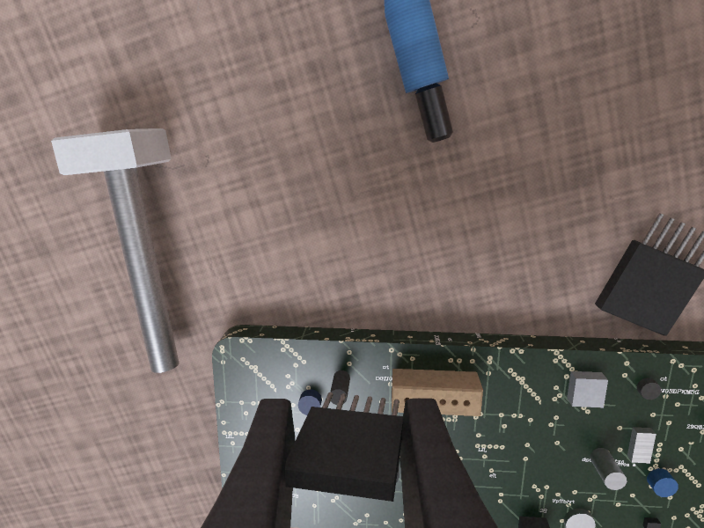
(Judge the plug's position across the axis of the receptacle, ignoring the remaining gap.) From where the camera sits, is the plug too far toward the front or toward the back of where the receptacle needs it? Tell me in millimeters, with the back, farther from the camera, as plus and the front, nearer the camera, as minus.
-8.9 mm

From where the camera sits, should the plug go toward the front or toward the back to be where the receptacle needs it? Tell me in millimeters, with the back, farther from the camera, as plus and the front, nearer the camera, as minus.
+8.9 mm

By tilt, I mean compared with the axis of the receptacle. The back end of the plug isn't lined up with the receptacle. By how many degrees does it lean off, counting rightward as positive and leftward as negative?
-6°

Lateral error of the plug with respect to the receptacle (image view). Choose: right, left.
Left

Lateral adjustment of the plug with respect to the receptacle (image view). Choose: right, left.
Right
